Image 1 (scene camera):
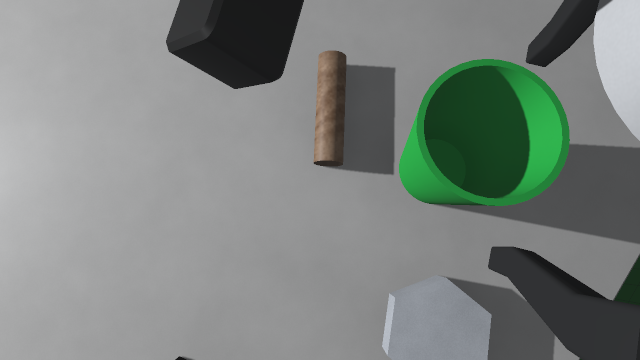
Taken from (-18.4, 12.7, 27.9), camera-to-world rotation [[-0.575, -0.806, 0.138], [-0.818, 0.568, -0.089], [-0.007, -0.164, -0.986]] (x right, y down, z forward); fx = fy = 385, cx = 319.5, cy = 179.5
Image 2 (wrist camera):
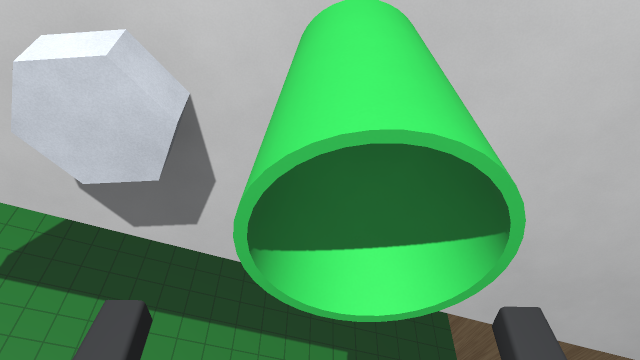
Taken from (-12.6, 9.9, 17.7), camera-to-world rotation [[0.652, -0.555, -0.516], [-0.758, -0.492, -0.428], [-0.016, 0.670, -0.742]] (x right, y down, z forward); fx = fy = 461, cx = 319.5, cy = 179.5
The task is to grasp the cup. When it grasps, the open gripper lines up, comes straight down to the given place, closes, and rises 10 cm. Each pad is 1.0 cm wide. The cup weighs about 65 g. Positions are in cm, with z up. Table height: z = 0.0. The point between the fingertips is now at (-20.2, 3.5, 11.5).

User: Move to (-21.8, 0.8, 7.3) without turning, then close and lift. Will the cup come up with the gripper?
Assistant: No.

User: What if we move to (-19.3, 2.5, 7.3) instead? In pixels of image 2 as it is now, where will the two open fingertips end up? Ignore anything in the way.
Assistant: (229, 191) and (500, 195)
